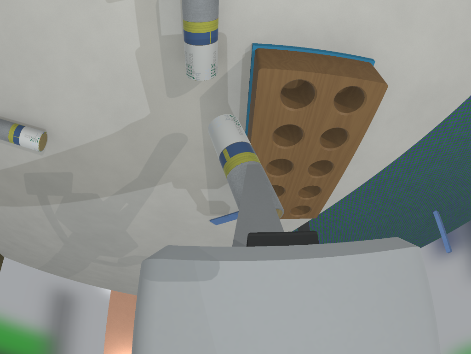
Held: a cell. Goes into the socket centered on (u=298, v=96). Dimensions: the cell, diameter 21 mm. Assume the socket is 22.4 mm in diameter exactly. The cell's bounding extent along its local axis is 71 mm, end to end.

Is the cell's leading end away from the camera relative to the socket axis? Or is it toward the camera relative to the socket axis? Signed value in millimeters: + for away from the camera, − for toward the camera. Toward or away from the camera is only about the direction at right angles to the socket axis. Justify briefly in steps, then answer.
Tip at (223, 126), socket at (298, 96)
Gap along the axis ≈ 5.8 mm
Pushed straight in, it lands at (223, 120)
Its miss has a component of 16.3 px away from the camera
Scale that way ≈ 1.22 px/mm
Offset = 16.3 / 1.22 = 13.4 mm
So: +13.4
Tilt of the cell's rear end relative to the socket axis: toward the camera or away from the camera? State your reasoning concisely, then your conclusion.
If it were straight, the cell would be seen about 42° from end-on
It's seen about 46° from end-on
Its rear end leans 46 - 42 = 4° away from the camera, so its tip points toward the camera
So: Away
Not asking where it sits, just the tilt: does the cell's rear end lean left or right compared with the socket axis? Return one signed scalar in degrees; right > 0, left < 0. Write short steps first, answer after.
Tip at (223, 126)
30 mm back along its center line: (238, 160)
If it were straight, that would be at (222, 161)
The difference has a component of 16.1 px right
At about 1.72 px/mm, that's 16.1 / 1.72 = 9.4 mm
Its rear end leans asin(9.4 / 30) = 18° that way, so its tip points left
So: +18
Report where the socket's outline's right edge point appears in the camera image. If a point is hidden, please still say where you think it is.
(315, 94)
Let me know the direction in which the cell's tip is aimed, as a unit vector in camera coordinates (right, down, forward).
[-0.32, -0.77, 0.55]
